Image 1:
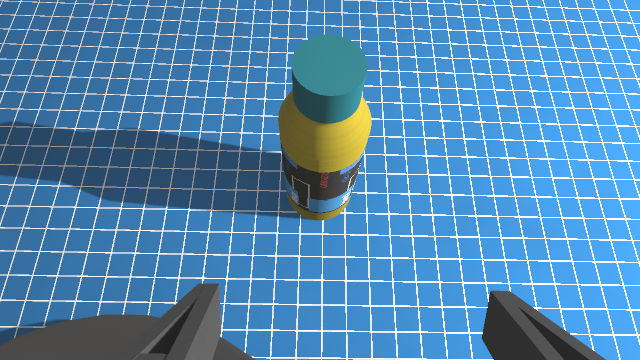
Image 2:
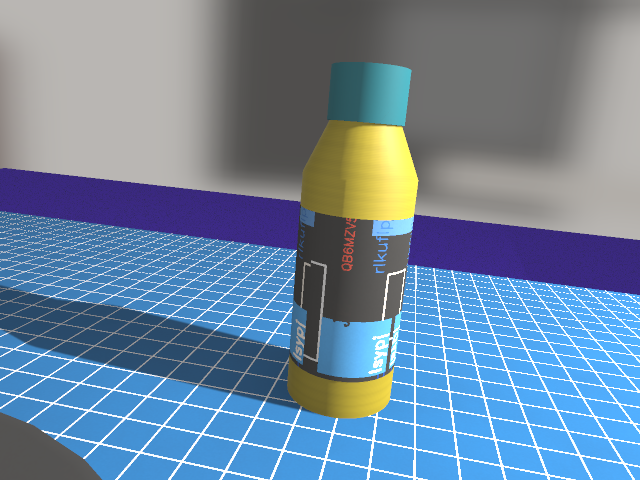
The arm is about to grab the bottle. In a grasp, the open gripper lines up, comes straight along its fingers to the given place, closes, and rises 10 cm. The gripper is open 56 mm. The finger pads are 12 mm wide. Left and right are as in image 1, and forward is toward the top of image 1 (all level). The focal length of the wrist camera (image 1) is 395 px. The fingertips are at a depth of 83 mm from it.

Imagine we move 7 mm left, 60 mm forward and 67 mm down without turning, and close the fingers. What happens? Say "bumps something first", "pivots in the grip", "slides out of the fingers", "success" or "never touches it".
never touches it

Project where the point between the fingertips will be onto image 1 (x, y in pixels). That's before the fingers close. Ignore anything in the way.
(315, 177)

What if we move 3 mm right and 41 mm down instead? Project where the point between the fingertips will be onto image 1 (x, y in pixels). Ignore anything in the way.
(349, 322)

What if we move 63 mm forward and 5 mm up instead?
(348, 55)

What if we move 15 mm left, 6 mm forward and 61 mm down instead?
(293, 307)

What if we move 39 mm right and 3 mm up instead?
(543, 310)

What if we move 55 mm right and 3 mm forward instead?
(605, 297)

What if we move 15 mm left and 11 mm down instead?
(284, 315)
